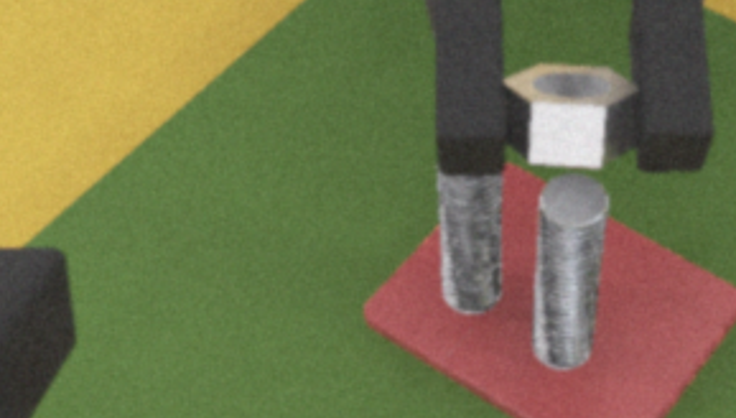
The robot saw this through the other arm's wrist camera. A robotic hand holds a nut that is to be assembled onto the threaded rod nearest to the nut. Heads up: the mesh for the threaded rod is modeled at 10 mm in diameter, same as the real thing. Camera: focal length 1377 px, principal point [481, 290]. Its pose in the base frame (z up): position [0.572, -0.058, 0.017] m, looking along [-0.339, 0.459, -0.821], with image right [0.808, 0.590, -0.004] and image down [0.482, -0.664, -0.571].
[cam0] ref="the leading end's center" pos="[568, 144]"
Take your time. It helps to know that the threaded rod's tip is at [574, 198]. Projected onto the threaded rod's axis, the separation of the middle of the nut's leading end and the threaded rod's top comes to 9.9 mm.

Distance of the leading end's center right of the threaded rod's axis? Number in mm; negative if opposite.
-1
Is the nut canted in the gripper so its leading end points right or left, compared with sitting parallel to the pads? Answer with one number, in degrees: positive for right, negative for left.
-2
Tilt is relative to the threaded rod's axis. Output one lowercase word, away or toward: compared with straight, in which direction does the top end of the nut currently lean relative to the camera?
away
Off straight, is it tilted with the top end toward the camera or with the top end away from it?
Top away
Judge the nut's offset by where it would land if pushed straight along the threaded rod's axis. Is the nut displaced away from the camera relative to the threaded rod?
Yes
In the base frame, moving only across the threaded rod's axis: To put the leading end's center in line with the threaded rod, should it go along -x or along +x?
+x
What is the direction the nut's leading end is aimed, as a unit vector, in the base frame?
[0.25, -0.39, -0.88]
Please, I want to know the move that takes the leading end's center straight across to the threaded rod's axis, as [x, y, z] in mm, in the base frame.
[1.9, -0.4, 0.0]
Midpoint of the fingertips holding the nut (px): [573, 155]
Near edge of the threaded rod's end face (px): [572, 225]
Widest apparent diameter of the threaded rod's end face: 68 px
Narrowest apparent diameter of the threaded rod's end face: 53 px
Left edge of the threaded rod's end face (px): [540, 196]
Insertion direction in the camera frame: [0.00, 0.57, 0.82]
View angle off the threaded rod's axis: 39°
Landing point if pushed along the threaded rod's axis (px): [564, 191]
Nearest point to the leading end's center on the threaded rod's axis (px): [578, 152]
